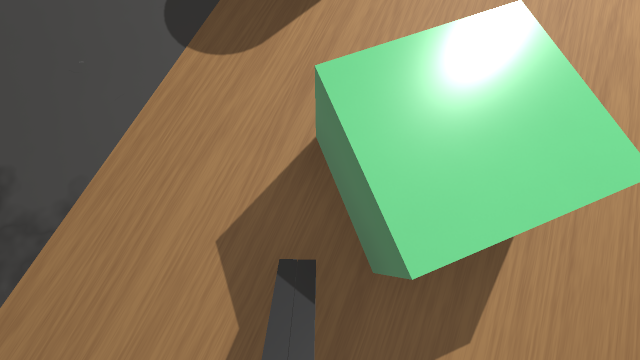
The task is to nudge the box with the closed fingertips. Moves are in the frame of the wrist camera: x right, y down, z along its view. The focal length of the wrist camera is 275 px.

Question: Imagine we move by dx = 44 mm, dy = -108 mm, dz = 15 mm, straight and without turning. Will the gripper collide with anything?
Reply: Yes
